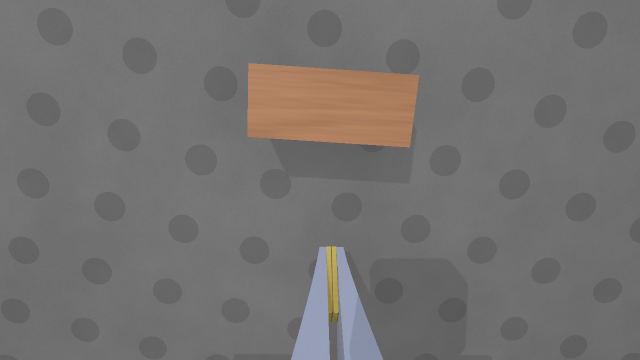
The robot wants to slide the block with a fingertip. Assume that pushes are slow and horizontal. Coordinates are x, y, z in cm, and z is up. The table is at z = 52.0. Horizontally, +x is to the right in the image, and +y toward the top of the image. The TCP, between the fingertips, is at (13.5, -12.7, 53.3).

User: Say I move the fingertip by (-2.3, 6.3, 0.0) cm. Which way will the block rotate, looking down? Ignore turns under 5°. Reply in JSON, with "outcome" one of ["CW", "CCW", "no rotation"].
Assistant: {"outcome": "CW"}
